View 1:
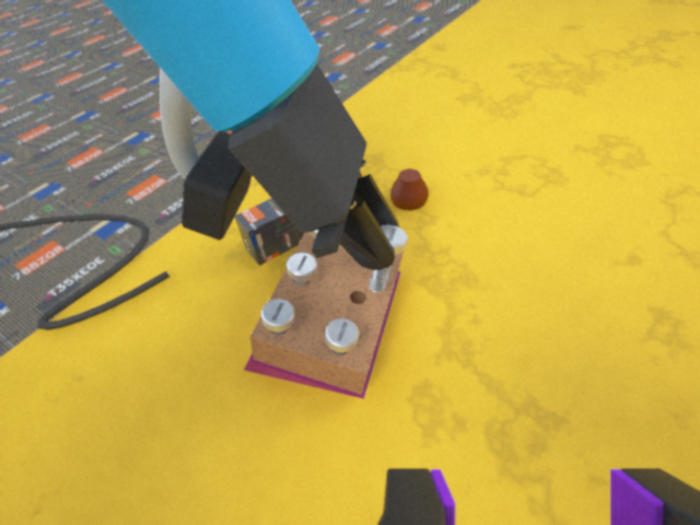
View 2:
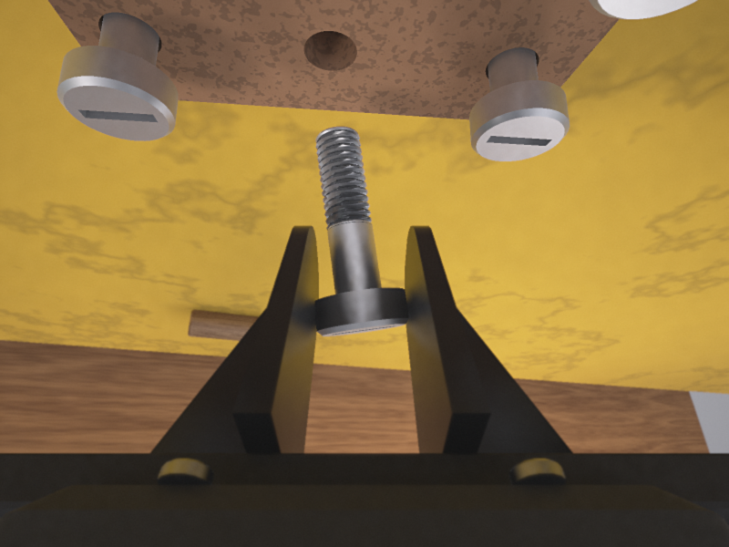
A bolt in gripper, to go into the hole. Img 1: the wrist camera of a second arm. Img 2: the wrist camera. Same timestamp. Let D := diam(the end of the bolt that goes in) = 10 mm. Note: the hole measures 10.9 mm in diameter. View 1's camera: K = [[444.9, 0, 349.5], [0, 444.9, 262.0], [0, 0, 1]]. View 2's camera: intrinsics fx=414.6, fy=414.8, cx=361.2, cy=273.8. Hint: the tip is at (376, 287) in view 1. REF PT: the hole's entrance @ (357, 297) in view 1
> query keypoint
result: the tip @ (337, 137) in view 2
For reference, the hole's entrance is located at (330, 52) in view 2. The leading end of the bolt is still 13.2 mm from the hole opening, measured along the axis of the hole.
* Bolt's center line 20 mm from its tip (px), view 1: (383, 264)
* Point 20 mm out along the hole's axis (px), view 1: (361, 278)
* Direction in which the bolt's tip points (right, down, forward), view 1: [-0.17, 0.73, 0.66]
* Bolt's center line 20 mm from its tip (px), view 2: (349, 222)
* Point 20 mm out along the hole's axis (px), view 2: (328, 139)
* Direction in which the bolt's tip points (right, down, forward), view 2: [-0.14, -0.97, 0.18]
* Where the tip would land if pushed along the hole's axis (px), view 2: (337, 85)
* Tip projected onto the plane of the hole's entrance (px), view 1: (373, 299)
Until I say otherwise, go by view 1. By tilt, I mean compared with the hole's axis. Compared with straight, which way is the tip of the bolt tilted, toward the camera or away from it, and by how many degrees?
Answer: Toward the camera, 8°
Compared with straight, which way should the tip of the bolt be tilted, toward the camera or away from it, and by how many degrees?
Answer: Away from the camera, 8°
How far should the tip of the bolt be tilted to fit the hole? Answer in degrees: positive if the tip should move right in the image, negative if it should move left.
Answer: +2°
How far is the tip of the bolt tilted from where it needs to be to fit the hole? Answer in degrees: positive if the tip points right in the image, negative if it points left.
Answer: -2°
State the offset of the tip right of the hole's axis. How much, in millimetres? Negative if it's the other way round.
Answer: 10.3
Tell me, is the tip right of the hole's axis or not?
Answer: Yes
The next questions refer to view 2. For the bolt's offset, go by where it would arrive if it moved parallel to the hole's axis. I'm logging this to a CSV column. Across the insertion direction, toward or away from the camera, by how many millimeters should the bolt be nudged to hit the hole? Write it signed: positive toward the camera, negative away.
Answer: 10.2
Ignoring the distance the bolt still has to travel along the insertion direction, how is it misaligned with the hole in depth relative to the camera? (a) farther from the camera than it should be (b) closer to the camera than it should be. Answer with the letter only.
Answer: a
